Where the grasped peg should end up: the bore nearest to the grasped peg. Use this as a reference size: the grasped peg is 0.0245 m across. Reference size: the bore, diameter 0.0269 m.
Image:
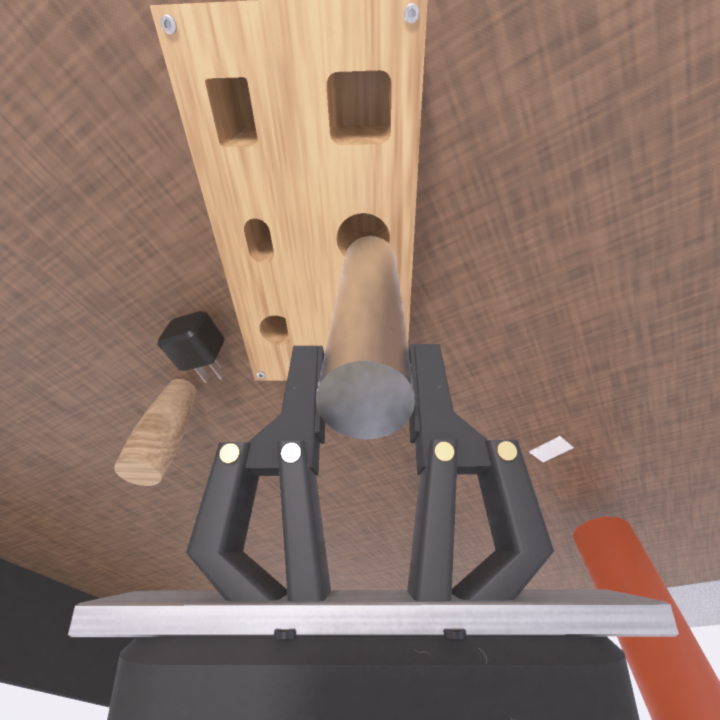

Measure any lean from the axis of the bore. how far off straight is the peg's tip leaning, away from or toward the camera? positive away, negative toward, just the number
+8°
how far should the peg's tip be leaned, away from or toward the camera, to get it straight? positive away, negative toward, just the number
-8°
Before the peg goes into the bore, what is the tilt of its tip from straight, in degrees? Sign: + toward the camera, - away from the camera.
-8°
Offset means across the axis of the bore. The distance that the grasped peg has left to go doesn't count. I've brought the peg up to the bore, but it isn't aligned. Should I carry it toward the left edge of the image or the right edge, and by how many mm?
The left edge, 3.9 mm
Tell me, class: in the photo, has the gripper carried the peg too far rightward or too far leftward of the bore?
It has carried it too far rightward.
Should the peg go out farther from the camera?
No
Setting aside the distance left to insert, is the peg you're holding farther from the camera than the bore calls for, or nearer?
Farther
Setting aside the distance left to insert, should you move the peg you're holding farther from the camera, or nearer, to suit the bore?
Nearer
